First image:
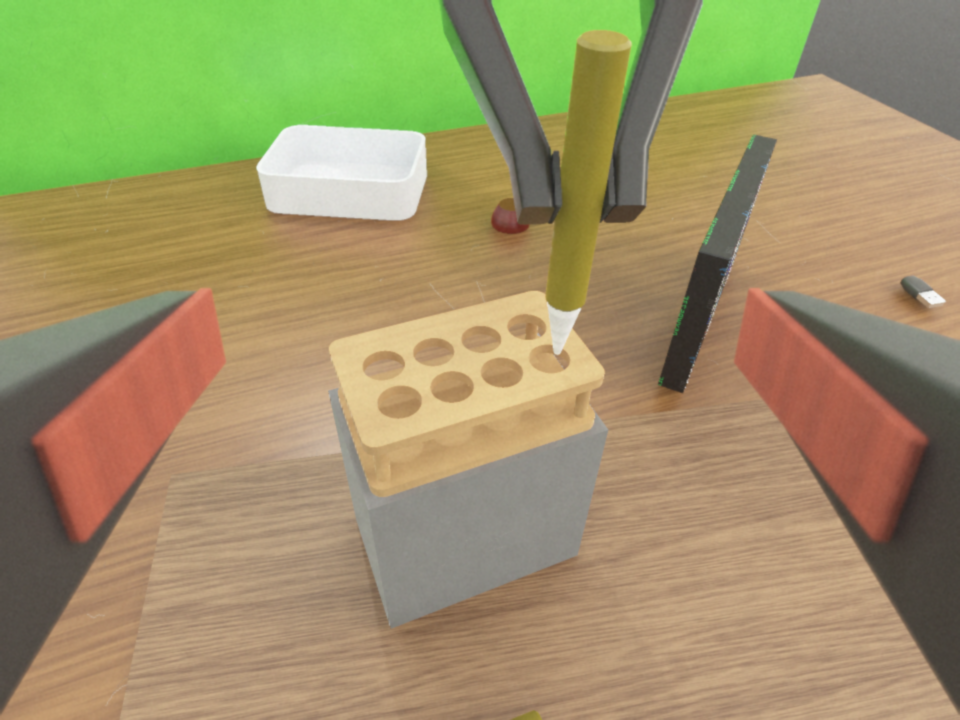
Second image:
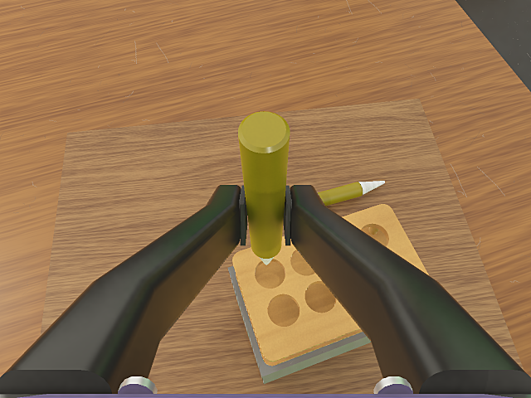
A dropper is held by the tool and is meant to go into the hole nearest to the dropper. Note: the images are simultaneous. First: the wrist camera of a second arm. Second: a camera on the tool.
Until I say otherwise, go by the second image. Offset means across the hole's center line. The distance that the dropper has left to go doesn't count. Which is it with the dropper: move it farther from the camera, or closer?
Move it closer to the camera, 3 mm.

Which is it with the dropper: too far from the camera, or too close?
Too far from the camera, 3 mm.

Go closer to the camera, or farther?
Closer.

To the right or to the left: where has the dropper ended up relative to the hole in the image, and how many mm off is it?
To the left, 2 mm

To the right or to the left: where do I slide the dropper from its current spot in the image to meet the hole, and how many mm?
To the right, 2 mm

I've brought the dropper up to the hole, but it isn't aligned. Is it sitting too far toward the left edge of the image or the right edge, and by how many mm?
The left edge, 2 mm
